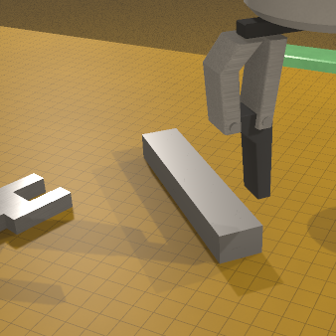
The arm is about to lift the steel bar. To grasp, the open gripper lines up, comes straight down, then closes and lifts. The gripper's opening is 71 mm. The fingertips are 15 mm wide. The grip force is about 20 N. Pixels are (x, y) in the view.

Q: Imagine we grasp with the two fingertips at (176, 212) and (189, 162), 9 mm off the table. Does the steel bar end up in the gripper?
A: No
